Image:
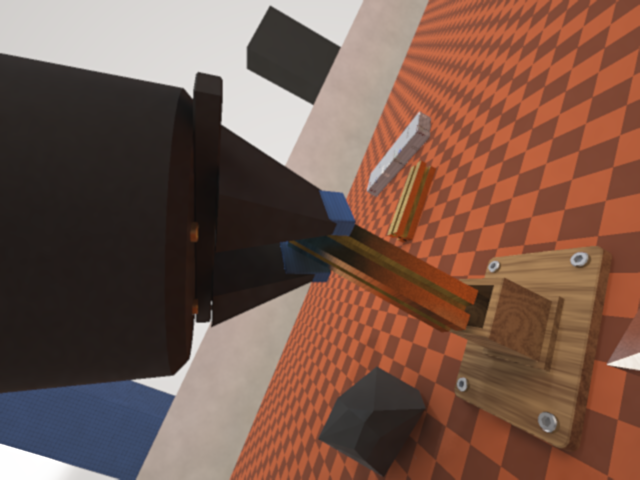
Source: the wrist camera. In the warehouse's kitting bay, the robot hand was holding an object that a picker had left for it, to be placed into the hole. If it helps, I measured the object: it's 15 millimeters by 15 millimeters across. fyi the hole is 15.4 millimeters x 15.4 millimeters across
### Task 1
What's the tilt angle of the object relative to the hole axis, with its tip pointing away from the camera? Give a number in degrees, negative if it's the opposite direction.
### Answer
-13
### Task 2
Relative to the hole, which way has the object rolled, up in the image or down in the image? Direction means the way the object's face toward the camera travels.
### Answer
Up
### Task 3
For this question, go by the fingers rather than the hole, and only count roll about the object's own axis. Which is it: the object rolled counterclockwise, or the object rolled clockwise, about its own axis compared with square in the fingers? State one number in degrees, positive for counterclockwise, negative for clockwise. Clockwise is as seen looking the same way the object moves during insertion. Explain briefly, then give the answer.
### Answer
Across its tip, its midline runs from (452, 331) to (465, 294)
Square in the fingers, that would run from (458, 328) to (459, 297)
So it's rolled about 27° clockwise
So: -27
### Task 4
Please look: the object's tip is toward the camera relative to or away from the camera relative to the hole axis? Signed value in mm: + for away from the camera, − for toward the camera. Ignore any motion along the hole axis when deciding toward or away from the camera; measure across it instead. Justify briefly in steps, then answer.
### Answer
Tip at (459, 312), hole at (471, 305)
Gap along the axis ≈ 2.6 mm
Pushed straight in, it lands at (464, 315)
Its miss has a component of 1.5 px away from the camera
Scale that way ≈ 1.99 px/mm
Offset = 1.5 / 1.99 = 0.8 mm
So: 0.8
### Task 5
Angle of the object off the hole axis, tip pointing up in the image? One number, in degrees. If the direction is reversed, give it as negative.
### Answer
-4
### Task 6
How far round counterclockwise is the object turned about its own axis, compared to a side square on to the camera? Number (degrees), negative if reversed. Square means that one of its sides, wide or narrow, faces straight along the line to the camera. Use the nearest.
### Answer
22
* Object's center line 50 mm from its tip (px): (337, 245)
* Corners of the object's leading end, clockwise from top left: (453, 297), (478, 290), (465, 329), (441, 332)
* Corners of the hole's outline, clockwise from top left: (461, 285), (494, 285), (482, 328), (450, 323)
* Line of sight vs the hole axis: 51°
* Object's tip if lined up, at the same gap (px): (465, 302)
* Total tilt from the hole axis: 14°
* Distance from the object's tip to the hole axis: 4.4 mm
